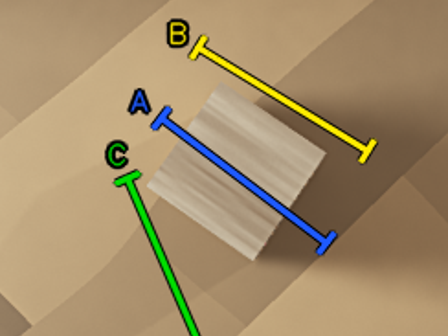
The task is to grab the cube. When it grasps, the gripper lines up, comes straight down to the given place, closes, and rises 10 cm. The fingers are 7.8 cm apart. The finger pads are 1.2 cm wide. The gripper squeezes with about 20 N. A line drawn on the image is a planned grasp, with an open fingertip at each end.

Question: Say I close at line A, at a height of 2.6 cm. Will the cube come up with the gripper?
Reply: Yes.
